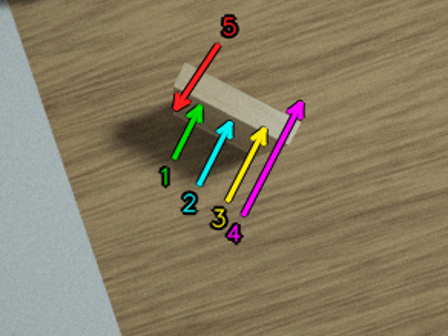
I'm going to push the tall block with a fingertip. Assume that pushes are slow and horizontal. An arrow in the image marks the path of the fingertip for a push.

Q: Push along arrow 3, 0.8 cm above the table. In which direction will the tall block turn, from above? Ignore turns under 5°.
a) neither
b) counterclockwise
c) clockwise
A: b
